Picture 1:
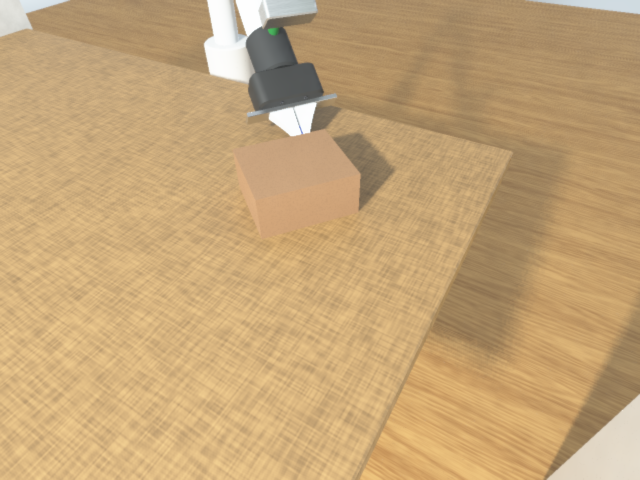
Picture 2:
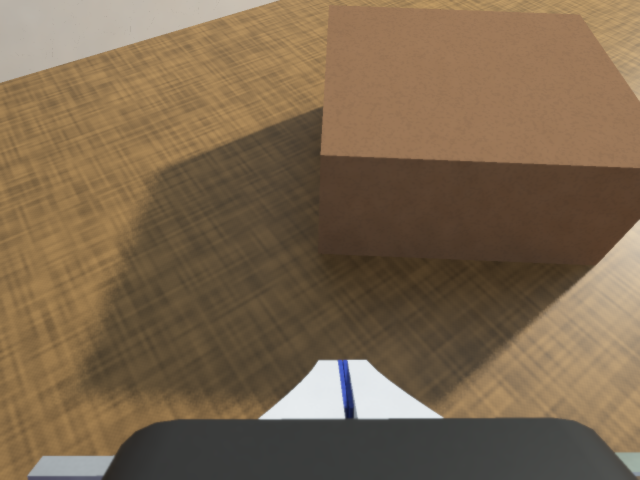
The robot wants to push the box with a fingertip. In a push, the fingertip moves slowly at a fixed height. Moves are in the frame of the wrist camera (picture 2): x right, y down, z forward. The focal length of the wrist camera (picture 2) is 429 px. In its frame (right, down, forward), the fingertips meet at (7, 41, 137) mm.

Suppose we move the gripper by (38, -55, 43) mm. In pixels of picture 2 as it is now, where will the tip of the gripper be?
(427, 206)

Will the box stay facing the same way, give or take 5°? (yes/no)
yes
